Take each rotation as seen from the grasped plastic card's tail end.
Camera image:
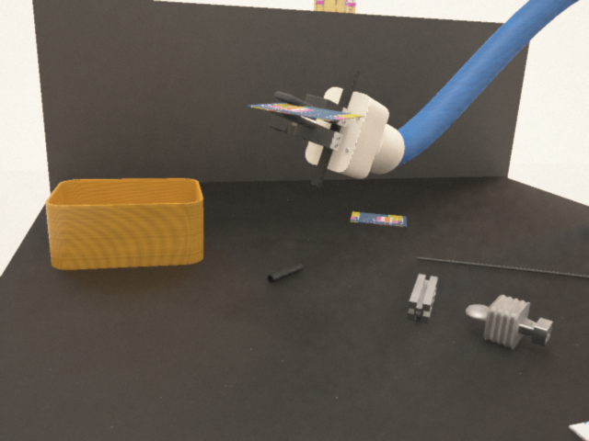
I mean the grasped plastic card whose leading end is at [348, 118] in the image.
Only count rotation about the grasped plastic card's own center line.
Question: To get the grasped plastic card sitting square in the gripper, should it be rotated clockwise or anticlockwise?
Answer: anticlockwise
